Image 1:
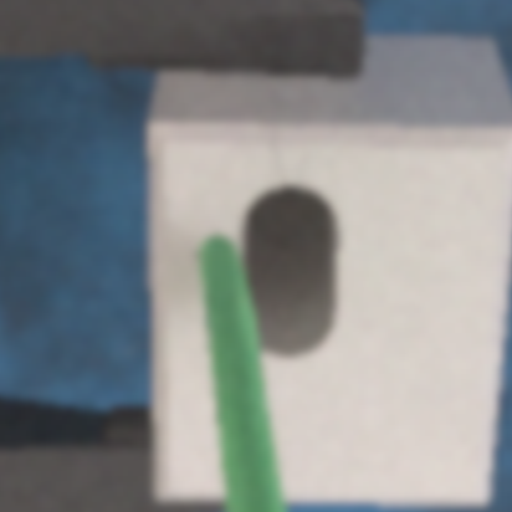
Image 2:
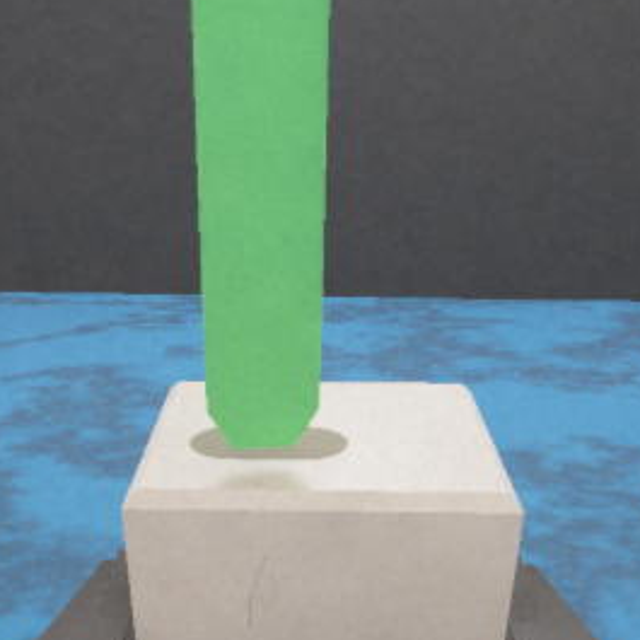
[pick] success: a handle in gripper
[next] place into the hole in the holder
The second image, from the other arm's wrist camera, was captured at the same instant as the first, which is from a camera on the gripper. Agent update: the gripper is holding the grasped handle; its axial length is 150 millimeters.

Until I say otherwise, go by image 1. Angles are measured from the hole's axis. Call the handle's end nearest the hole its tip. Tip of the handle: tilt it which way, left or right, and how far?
4.3° to the right
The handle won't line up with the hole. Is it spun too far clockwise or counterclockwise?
It's spun 14.2° too far counterclockwise.
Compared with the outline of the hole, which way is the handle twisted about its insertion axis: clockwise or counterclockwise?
It's twisted counterclockwise.
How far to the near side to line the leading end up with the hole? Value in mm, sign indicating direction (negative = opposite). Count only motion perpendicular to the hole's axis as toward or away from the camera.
-0.1
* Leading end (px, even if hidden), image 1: (225, 278)
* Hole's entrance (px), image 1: (289, 273)
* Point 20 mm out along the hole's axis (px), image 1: (289, 344)
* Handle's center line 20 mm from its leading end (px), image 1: (235, 351)
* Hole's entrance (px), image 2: (269, 442)
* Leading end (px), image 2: (263, 444)
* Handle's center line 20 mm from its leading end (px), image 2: (262, 254)
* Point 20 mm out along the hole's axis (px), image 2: (266, 268)
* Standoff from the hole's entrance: 2.5 mm
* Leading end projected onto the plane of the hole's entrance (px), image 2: (264, 465)
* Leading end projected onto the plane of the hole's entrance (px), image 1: (226, 270)
